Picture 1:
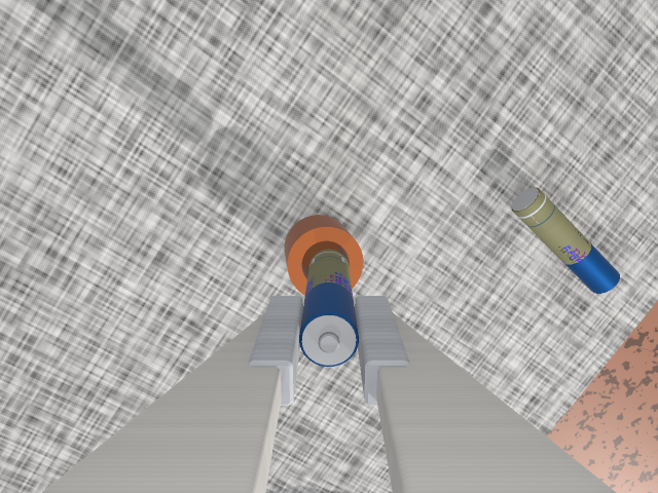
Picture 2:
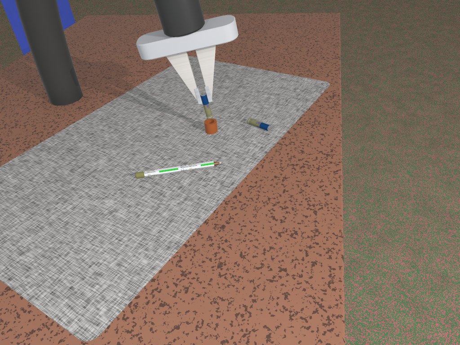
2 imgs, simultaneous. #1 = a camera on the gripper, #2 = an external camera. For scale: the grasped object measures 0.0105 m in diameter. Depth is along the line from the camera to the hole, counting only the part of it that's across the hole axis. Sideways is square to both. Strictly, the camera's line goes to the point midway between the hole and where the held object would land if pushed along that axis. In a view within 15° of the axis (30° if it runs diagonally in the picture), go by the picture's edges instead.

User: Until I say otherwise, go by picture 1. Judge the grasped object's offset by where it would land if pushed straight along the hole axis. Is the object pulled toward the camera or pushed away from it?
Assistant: pulled
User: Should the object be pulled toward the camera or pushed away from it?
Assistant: pushed
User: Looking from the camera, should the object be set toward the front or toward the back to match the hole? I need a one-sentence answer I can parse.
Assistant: It should be set toward the back.
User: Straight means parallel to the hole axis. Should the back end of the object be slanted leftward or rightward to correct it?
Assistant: It should be slanted rightward.
